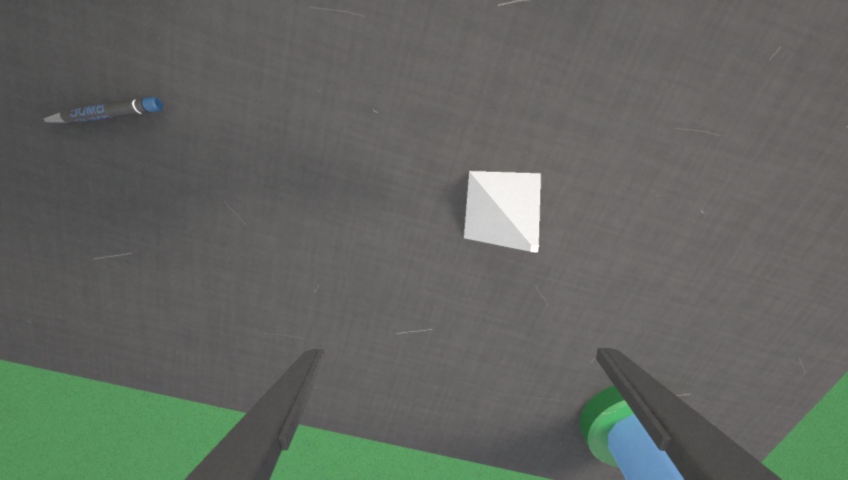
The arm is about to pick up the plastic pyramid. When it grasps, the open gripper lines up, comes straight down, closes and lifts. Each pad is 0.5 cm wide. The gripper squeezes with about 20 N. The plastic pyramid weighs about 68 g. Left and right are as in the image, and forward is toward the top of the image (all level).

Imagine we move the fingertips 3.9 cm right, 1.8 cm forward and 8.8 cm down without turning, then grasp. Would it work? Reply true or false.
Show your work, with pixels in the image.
Open fingertips: (436, 223) and (596, 222)
Their height above the table: 6.0 cm
Way in: clear.
The fingers overlap it by 1.3 cm from their tips.
Width at the pads: 1.6 cm
Once gripped, the pads press on it about 15° from head-on.
Weight: about 68 g
Center of mass: (507, 215), 0.6 cm horizontally from the middle of where it's gripped
The pads can hold that.
Answer: true
